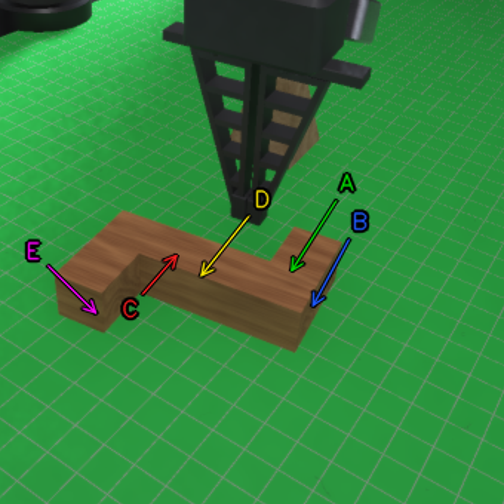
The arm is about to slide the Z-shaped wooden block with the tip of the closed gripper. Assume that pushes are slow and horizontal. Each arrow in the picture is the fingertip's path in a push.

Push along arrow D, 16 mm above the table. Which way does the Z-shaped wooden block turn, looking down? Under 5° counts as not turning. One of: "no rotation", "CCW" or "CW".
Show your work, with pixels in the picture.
The push goes from (248, 216) to (201, 275).
In the picture, it goes mostly down.
The center of mass is at (203, 277). Projected to the push's height, it's at (204, 272).
The push's line passes through the center of mass.
Pushing down, through the center of mass, slides it with almost no turn.
Answer: no rotation
